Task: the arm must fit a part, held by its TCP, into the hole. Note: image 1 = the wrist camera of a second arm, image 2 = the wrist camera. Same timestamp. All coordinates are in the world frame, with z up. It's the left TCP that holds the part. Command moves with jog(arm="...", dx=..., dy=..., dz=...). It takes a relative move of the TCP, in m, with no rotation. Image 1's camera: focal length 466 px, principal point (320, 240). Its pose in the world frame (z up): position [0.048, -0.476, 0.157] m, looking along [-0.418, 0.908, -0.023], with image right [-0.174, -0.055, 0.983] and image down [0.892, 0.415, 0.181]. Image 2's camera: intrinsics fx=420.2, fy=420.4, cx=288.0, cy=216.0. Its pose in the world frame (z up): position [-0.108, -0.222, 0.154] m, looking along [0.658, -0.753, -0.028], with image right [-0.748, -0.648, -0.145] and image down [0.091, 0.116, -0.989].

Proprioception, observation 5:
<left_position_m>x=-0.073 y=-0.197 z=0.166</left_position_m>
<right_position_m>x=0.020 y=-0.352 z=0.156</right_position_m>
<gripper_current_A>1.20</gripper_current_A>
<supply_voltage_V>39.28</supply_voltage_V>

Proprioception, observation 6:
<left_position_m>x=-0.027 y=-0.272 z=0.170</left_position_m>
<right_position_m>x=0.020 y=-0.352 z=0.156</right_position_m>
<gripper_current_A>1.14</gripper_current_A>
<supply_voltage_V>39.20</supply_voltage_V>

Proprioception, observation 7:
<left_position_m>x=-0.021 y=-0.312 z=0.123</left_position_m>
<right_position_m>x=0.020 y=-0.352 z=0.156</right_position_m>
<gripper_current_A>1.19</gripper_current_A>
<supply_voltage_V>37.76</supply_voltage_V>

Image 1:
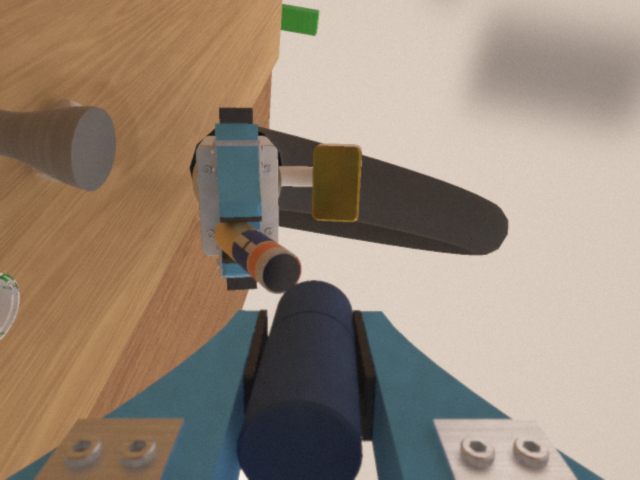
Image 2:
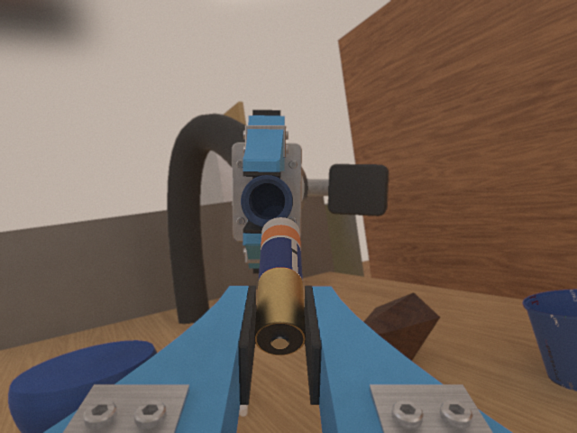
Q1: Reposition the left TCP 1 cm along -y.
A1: jog(arm="left", dx=0.000, dy=-0.010, dz=0.000)
